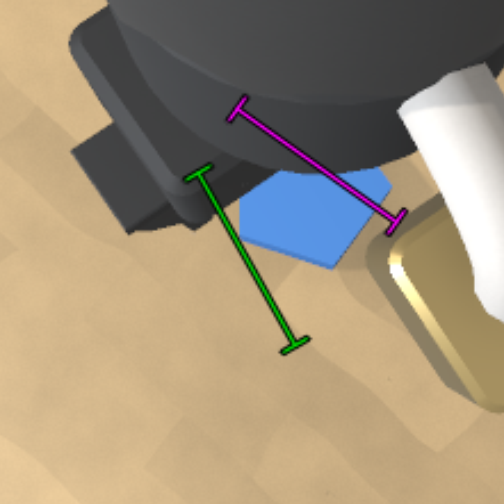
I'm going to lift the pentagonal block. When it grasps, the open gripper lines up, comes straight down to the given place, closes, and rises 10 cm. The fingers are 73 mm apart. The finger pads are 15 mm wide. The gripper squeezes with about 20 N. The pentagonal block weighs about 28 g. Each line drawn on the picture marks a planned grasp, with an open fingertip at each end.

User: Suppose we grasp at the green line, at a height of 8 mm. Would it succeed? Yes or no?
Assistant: No
